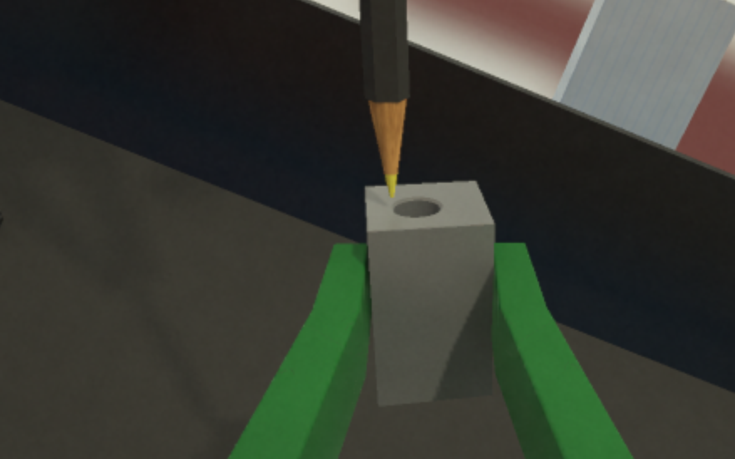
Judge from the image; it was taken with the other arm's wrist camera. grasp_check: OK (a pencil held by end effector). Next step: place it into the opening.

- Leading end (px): (392, 196)
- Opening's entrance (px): (416, 206)
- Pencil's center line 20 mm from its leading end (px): (387, 109)
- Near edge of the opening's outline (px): (417, 216)
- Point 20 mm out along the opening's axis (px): (414, 121)
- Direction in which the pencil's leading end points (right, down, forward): [-0.01, 0.91, 0.41]
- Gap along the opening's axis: 3.0 mm
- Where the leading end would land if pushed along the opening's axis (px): (392, 208)
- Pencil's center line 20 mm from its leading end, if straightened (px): (387, 109)

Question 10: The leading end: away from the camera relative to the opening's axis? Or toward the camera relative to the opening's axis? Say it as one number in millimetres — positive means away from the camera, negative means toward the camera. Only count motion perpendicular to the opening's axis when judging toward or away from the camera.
-0.6

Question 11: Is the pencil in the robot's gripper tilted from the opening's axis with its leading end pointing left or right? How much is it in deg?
0°

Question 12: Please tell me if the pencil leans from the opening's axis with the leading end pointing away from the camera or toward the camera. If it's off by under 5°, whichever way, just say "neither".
neither
